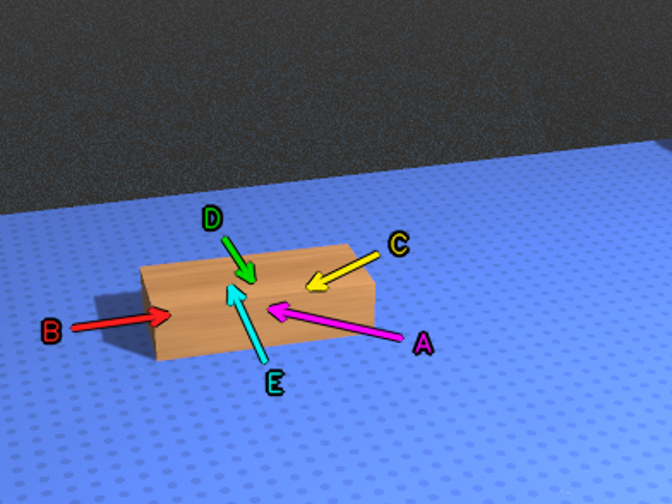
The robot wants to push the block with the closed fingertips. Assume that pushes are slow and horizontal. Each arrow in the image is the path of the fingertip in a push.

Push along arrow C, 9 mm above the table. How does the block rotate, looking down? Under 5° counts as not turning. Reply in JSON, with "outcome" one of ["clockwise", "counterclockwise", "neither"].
{"outcome": "clockwise"}
